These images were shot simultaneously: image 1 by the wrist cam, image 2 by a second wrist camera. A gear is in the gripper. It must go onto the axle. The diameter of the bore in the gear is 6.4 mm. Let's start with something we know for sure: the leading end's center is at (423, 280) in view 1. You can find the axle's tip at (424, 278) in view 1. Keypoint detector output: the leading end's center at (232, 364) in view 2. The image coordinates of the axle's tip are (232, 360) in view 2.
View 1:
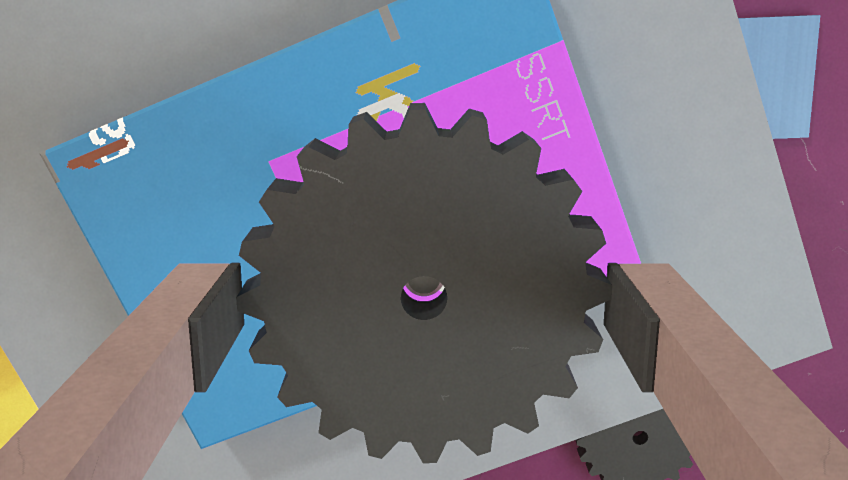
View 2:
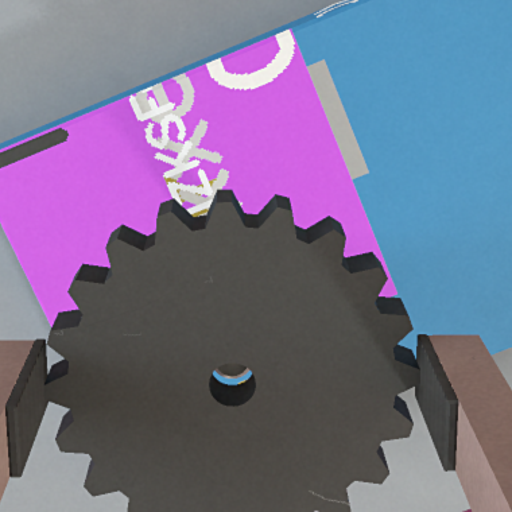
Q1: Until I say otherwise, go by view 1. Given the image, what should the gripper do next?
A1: It's lined up and straight, so slide it straight on.
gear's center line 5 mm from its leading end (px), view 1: (423, 292)
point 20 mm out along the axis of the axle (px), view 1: (424, 331)
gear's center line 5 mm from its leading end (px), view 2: (232, 378)
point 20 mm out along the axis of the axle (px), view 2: (232, 423)
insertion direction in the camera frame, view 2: [-0.02, -0.24, 0.97]
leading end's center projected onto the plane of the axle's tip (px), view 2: (232, 360)
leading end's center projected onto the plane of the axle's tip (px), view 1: (423, 278)
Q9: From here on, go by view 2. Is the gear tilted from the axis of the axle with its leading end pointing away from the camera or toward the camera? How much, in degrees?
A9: 0 deg
